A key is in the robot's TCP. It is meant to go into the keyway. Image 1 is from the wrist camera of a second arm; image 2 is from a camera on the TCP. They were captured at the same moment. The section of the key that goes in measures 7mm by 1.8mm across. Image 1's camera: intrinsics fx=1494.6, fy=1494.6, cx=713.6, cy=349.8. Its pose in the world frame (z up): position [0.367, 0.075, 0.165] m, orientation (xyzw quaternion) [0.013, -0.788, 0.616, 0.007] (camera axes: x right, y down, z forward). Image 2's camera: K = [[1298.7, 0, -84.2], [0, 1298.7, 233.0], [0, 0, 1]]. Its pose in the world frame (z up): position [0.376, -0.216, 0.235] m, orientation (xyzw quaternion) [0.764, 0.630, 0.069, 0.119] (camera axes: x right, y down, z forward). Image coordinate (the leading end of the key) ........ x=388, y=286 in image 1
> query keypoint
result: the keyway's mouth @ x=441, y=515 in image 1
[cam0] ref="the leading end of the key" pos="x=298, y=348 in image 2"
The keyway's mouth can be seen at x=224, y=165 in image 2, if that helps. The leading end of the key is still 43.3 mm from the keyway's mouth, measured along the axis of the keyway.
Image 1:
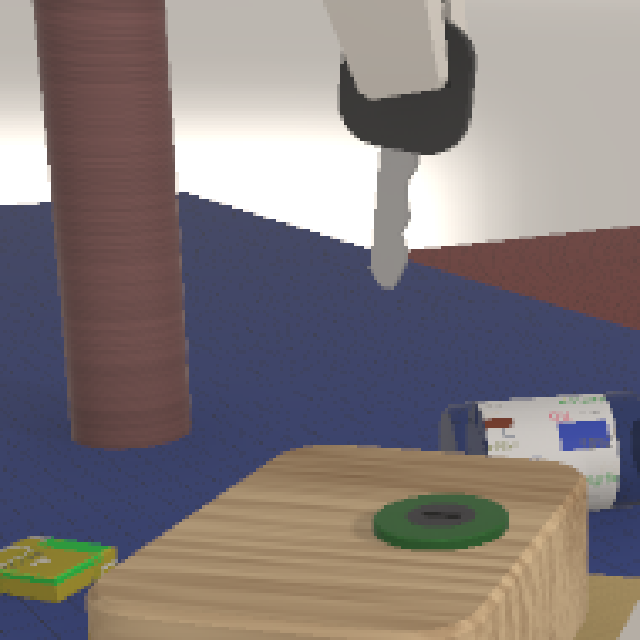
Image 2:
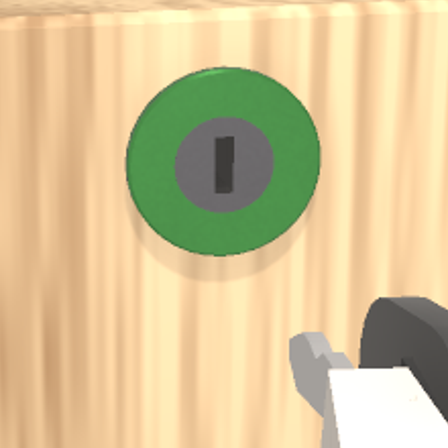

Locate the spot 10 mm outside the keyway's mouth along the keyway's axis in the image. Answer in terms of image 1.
x=440, y=464

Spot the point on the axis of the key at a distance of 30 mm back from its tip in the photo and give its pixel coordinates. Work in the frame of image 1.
x=403, y=123

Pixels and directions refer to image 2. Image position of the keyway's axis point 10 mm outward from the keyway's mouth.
x=238, y=182

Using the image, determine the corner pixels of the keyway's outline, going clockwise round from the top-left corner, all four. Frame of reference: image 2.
x=215, y=137, x=234, y=136, x=233, y=192, x=214, y=193

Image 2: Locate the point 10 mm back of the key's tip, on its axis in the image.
x=325, y=373

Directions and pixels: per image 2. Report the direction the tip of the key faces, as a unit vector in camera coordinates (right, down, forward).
[0.04, -0.15, 0.99]

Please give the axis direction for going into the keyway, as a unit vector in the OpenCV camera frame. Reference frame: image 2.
[0.04, -0.27, 0.96]

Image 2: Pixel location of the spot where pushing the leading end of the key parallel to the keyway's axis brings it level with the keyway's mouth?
x=220, y=234

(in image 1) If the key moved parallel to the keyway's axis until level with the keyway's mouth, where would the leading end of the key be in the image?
x=393, y=510

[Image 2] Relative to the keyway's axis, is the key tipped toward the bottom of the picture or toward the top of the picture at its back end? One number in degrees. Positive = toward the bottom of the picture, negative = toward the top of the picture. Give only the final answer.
-7

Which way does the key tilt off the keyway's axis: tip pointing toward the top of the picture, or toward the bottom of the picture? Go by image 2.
Down

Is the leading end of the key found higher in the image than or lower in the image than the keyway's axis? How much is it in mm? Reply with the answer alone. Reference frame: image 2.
Lower, 9.4 mm

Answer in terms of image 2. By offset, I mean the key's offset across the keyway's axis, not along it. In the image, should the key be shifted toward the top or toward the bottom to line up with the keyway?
Toward the top

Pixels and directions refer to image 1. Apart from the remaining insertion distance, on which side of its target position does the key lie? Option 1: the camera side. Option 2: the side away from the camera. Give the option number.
2

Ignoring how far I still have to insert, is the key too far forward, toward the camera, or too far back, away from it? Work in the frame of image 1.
It's too far back.

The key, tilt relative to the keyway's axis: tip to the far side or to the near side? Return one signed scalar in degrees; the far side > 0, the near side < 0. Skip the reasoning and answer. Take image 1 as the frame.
3

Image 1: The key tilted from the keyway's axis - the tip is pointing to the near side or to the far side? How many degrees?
Far side, 3 degrees
